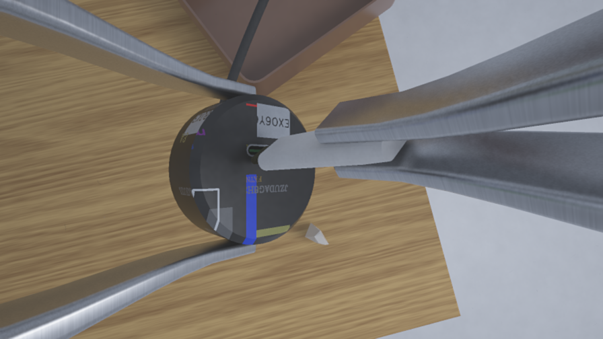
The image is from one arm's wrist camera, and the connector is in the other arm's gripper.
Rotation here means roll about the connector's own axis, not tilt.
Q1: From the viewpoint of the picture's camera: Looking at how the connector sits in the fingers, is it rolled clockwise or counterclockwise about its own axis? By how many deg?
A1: Clockwise, 6°
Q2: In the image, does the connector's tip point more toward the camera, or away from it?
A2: Away
